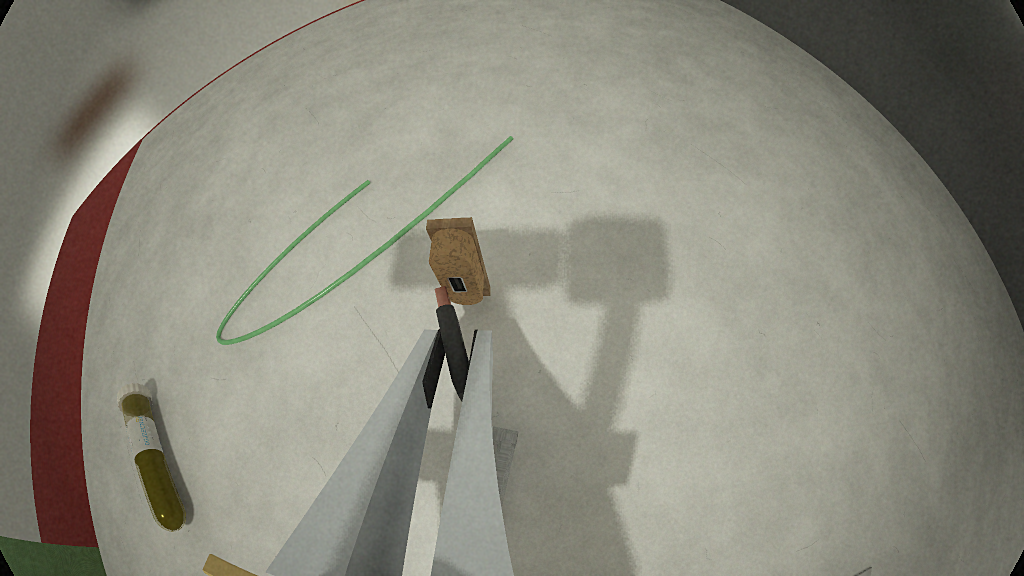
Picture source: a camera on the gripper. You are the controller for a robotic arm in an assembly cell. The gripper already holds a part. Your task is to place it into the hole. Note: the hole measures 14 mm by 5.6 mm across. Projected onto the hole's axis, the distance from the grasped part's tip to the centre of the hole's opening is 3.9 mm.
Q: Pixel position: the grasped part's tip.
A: (442, 294)
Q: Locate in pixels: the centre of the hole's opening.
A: (457, 284)
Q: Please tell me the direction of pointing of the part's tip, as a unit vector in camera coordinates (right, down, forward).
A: [-0.29, -0.80, 0.53]
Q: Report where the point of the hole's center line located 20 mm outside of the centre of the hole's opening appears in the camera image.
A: (454, 325)
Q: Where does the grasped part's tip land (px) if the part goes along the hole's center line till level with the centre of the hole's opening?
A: (443, 287)
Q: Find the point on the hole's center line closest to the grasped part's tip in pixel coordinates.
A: (456, 292)
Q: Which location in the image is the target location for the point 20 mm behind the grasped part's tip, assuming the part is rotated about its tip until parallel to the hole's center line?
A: (438, 335)
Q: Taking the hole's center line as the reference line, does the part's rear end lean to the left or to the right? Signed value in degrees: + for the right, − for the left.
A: 15
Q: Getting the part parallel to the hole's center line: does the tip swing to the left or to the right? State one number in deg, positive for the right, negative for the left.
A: 15
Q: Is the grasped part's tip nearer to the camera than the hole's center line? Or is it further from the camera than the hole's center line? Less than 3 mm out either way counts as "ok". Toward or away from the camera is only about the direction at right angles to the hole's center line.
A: further
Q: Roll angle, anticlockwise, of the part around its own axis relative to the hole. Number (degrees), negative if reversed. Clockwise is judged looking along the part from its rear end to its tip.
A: -3
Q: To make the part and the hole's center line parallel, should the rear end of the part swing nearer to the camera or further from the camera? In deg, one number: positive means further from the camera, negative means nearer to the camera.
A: 10
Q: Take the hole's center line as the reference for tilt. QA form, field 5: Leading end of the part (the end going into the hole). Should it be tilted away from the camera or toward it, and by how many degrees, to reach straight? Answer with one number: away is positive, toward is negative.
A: -10°
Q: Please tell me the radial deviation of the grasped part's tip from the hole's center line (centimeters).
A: 0.77 cm
